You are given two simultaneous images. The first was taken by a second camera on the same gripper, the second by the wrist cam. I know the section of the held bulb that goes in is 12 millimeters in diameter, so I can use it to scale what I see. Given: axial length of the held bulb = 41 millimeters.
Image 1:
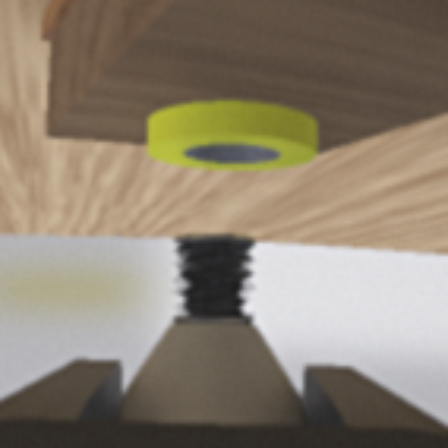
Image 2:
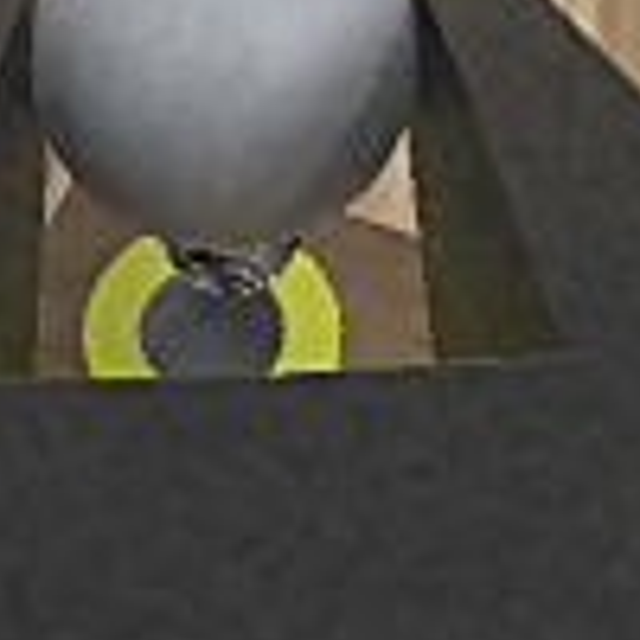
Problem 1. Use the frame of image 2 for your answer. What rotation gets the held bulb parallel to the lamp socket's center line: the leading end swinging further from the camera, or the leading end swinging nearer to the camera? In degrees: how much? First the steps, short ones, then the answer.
If it were straight, the held bulb would be seen about 27° from end-on
It's seen about 27° from end-on
Its back end leans 27 - 27 = 0°
Answer: 0°
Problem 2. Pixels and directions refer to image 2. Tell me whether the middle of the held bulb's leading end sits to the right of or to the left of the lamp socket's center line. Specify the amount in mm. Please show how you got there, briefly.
Leading end at x=232, y=236, lamp socket at x=212, y=329
Gap along the axis ≈ 11.1 mm
Pushed straight in, it lands at x=233, y=290
Its miss has a component of 23.7 px to the right
Scale that way ≈ 11.13 px/mm
Offset = 23.7 / 11.13 = 2.1 mm
Answer: 2.1 mm right
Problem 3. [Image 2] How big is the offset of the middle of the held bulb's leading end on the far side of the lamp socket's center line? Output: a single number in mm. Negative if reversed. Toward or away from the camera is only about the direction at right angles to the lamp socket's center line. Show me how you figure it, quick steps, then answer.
Image 2: leading end at x=232, y=236, lamp socket at x=212, y=329
Image 1: leading end at x=215, y=237, lamp socket at x=232, y=154
Let g be the gap along the axis, d the offset away from image 2's camera, and s the offset to the right in image 2
s ≈ 2.1 mm
In image 2 it looks 8.0 mm out along the axis: 0.4 g + 0.92 d - 0.02 s = 8.0
In image 1 it looks 11.7 mm out along the axis: 0.98 g + 0.21 d = 11.7
Solving: g = 11.1 mm, d = 3.9 mm
Answer: 3.9
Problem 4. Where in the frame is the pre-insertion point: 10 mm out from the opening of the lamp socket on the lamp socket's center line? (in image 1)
x=230, y=226
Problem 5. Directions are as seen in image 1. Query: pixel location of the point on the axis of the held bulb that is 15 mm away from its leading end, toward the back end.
x=213, y=344
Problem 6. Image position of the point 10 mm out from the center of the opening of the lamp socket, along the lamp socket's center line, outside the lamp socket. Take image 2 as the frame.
x=209, y=283
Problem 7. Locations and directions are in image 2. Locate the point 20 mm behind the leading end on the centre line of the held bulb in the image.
x=226, y=116
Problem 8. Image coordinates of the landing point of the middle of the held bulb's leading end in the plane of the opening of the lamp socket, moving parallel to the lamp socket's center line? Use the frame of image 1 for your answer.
x=216, y=160
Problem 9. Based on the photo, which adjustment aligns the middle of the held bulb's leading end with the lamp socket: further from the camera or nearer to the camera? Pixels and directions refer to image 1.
Nearer
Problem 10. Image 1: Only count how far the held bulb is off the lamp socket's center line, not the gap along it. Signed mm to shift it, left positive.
-2.1 mm
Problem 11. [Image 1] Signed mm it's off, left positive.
2.1 mm
